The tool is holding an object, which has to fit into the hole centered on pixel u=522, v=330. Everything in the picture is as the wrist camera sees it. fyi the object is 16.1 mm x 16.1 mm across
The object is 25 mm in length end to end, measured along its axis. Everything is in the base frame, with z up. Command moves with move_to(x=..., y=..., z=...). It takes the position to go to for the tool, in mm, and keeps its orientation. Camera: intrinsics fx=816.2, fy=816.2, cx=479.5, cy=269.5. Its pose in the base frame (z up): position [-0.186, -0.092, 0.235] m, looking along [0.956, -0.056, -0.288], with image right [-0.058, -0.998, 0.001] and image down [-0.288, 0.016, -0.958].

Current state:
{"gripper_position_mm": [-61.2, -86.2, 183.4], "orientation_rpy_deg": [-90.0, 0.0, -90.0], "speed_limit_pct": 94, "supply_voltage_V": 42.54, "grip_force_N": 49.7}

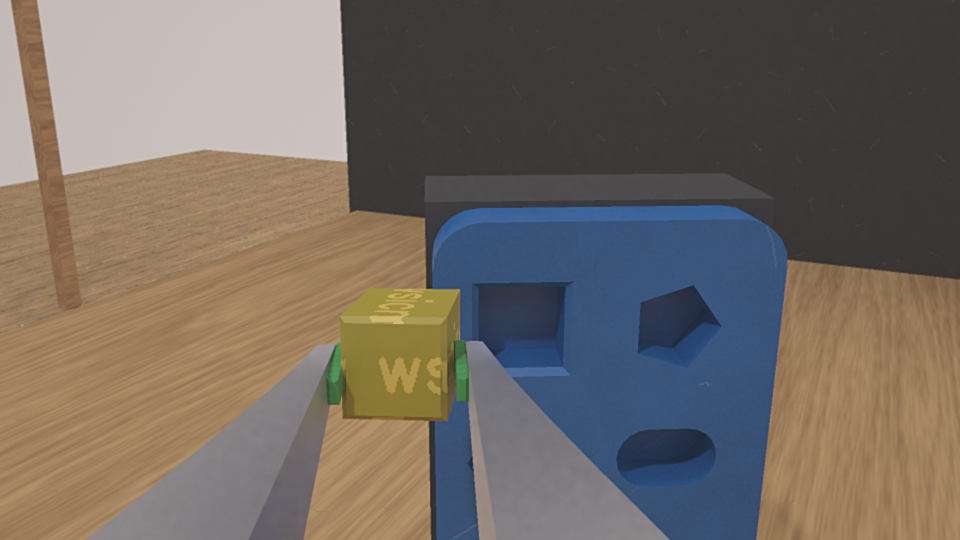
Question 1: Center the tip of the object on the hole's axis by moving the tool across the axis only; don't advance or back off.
move_to(x=-61.2, y=-108.9, z=171.5)
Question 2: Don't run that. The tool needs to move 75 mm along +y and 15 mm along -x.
move_to(x=-76.2, y=-11.2, z=183.4)
